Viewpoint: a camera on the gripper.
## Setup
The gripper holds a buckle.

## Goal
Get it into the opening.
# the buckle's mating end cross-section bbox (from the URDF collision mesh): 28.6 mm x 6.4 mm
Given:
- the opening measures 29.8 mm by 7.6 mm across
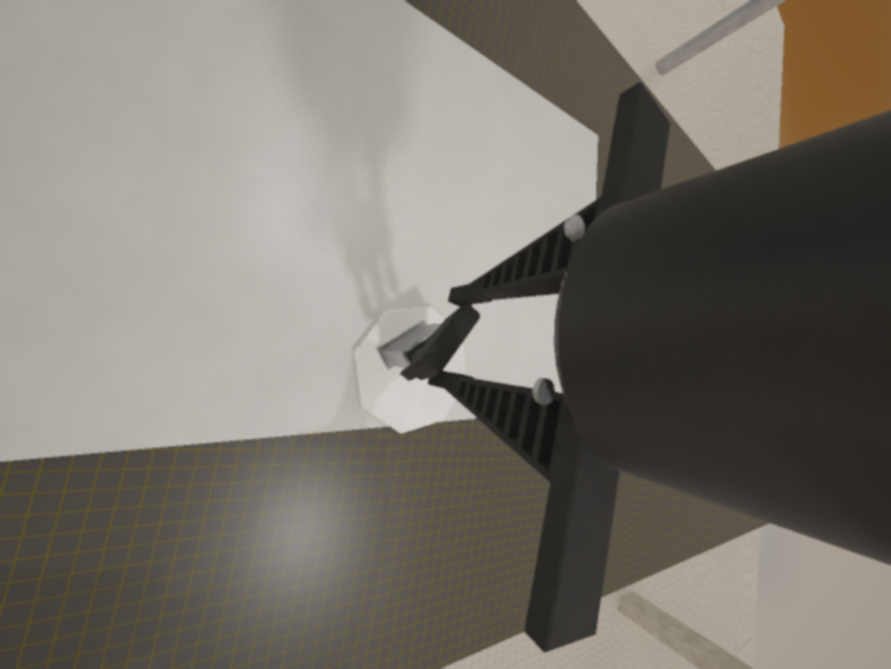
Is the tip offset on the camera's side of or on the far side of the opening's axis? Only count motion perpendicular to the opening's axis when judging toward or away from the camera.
Camera's side
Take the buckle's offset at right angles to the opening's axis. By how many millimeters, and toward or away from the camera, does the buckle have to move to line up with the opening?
9.8 mm away from the camera.
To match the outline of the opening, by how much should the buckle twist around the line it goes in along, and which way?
Clockwise, 17°.
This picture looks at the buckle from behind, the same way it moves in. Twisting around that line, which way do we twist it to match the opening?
Clockwise.
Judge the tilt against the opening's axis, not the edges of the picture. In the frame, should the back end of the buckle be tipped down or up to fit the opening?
down
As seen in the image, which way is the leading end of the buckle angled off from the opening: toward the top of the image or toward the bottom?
bottom
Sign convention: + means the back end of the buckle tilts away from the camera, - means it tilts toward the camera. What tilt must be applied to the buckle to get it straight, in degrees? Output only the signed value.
+13
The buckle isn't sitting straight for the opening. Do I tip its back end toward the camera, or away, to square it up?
Away
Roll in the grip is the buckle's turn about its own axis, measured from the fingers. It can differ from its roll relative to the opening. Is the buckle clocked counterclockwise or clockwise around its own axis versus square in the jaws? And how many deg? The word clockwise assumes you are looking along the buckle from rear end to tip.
Clockwise, 25°
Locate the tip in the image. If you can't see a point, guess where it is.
(418,358)
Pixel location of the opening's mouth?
(428,345)
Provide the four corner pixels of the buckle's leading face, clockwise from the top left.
(427,336), (436,344), (408,381), (398,373)
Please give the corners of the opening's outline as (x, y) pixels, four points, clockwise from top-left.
(404,353), (445,326), (450,337), (411,365)
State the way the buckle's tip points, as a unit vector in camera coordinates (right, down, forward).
[-0.36, 0.25, 0.90]
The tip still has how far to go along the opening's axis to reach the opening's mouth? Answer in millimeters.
7.6 mm
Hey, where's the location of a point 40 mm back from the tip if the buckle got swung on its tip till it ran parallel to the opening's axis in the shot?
(463,364)
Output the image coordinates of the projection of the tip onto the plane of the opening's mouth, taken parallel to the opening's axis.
(411,357)
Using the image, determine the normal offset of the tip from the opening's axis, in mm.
12.5 mm
